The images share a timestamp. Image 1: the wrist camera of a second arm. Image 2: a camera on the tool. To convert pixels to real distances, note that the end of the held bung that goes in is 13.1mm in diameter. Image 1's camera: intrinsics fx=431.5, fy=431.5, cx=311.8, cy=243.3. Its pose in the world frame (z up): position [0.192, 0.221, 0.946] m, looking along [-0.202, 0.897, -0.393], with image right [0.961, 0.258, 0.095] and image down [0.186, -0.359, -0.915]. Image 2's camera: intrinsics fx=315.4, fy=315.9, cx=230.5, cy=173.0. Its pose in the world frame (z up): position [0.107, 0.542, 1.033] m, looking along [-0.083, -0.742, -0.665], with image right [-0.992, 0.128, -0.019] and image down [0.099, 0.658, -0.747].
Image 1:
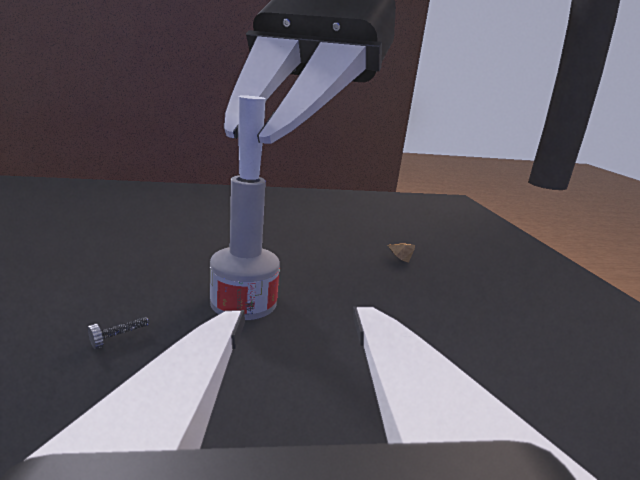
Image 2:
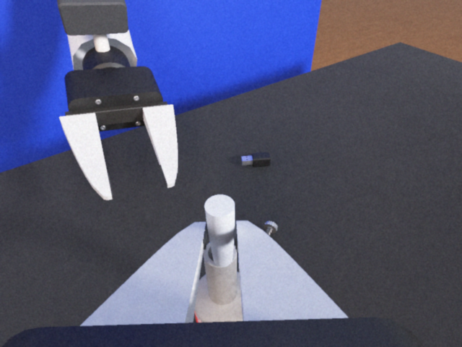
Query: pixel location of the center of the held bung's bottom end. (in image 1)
(249, 177)

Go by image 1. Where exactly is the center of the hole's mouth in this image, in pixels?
(248, 179)

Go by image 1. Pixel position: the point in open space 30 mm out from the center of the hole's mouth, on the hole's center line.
(250, 123)

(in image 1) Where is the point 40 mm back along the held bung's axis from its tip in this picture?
(251, 102)

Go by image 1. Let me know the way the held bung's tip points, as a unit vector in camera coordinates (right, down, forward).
[-0.09, 0.91, 0.40]

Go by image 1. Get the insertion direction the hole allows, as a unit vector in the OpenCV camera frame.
[-0.09, 0.91, 0.39]

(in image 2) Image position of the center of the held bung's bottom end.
(222, 258)

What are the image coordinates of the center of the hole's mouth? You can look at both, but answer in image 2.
(219, 252)

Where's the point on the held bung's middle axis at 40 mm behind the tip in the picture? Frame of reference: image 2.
(219, 209)

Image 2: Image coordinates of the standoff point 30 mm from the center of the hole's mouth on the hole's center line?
(217, 217)

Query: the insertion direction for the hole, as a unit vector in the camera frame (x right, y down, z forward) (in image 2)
[0.02, 0.75, 0.66]

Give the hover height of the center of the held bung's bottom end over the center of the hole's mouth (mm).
0.2 mm

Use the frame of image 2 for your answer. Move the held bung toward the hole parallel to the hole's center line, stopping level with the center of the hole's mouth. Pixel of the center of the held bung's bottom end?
(222, 258)

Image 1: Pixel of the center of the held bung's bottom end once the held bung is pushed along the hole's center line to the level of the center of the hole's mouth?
(249, 177)

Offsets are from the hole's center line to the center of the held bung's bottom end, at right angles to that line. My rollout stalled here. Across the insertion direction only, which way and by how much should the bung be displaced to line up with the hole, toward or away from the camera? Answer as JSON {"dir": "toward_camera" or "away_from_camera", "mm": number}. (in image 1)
{"dir": "toward_camera", "mm": 4.5}
